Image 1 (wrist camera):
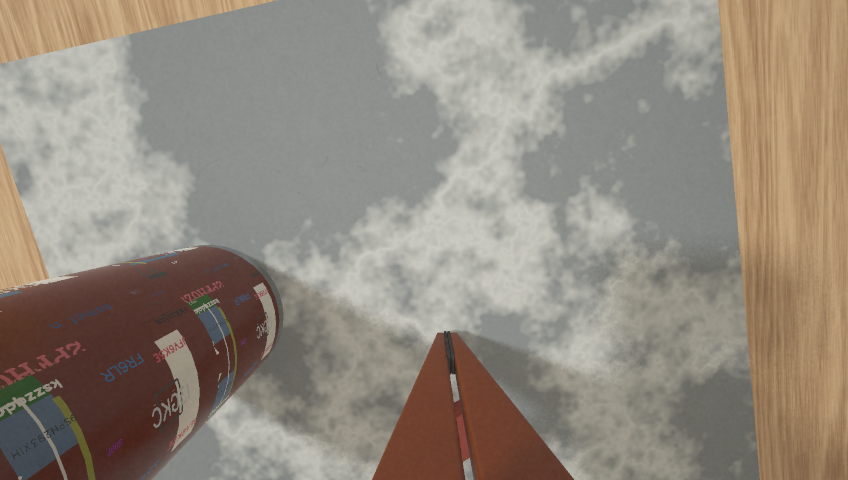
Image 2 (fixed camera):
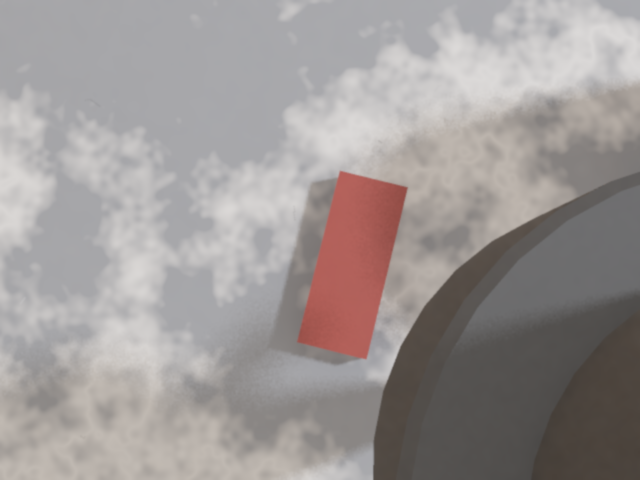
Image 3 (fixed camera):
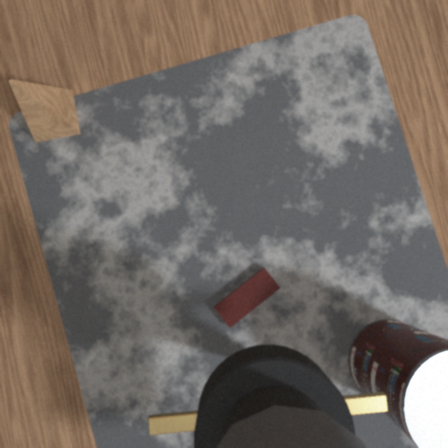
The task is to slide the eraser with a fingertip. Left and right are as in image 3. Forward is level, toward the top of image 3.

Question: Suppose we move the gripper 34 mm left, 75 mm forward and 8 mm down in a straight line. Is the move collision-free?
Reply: No.
